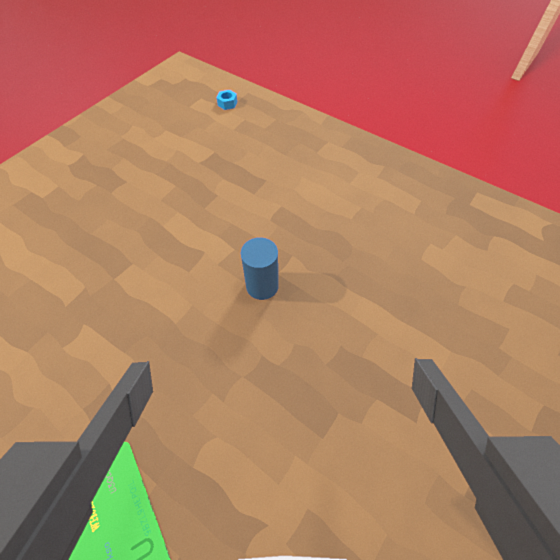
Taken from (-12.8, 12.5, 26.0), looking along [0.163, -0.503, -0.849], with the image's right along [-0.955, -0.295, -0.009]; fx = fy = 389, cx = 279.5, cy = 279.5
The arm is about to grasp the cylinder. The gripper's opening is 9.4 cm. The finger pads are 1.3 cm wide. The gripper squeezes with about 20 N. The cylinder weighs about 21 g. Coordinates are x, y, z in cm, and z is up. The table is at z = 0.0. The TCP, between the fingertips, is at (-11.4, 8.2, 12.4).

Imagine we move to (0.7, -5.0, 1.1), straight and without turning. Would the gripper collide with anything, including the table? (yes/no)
yes

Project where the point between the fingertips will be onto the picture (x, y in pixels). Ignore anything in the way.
(188, 227)

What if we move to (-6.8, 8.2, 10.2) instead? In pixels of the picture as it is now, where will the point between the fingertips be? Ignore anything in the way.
(177, 360)

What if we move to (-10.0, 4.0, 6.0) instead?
(279, 332)

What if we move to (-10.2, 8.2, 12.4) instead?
(250, 365)

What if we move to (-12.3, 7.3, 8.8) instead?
(308, 385)
